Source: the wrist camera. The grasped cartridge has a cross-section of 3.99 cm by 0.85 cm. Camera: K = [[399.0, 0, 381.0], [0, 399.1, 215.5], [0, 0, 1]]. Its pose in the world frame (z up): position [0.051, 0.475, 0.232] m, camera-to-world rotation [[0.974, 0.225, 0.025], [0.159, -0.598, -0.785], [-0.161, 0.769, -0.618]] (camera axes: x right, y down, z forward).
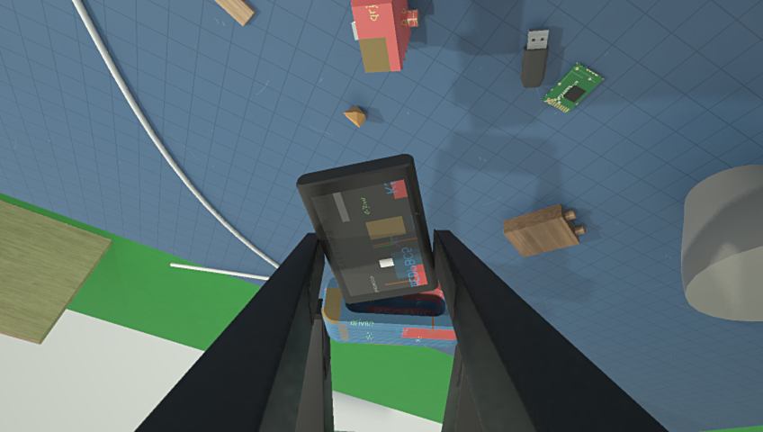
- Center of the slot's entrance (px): (395, 300)
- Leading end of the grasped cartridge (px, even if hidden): (390, 290)
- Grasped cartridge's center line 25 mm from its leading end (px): (377, 246)
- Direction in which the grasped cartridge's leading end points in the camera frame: [0.22, 0.78, 0.58]
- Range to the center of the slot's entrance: 17.6 cm
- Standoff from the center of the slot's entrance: 9.4 mm
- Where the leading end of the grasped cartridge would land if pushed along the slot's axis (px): (390, 300)
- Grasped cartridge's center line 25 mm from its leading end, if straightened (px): (392, 260)

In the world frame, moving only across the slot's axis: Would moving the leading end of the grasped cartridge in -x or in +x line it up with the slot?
+x

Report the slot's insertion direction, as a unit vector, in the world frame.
[0.14, -0.99, -0.05]

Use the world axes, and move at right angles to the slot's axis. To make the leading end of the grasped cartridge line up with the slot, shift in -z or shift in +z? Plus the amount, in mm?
0.3 mm -z

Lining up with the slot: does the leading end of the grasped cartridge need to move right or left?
Right

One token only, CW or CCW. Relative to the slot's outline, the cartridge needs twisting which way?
CW

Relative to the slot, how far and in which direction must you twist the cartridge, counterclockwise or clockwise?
Twist it 5° clockwise.

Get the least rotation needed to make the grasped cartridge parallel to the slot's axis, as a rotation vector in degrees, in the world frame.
[15, 3, -16]

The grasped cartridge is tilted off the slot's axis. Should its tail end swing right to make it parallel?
Yes

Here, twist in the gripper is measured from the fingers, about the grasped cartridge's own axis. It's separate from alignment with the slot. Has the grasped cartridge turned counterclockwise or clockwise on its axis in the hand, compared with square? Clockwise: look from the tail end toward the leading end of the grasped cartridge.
Clockwise

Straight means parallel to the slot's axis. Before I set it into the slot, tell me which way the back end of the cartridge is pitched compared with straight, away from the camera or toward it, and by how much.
Away from the camera by 16°

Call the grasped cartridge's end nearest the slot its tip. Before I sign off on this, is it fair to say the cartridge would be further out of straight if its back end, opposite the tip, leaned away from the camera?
Yes
